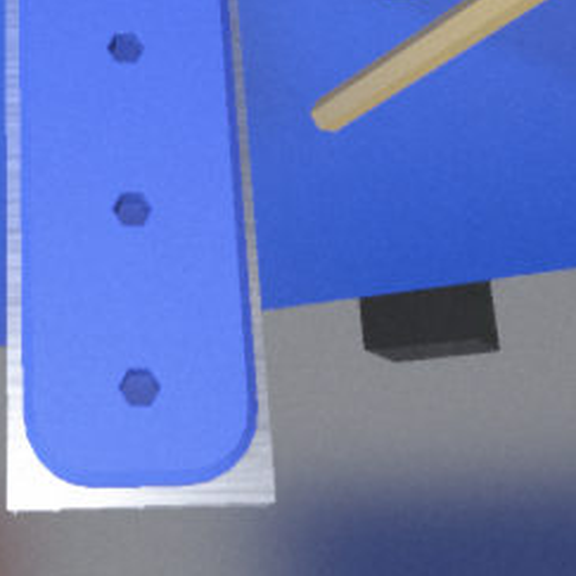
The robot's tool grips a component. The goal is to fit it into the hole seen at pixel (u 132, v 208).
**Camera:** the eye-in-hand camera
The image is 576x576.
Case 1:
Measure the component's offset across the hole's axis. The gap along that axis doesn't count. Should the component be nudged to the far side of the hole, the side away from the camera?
No

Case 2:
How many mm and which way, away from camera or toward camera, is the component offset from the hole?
19 mm away from the camera.

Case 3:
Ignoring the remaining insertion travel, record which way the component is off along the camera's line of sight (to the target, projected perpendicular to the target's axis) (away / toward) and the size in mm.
Away, 19 mm

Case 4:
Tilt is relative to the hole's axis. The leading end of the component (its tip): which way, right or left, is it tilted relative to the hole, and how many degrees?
Left, 19°

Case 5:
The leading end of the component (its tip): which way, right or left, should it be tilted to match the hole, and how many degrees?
Right, 19°

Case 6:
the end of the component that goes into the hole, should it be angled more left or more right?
right

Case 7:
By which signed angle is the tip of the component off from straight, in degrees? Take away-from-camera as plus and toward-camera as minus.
-8°

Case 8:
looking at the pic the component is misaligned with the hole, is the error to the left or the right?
to the right
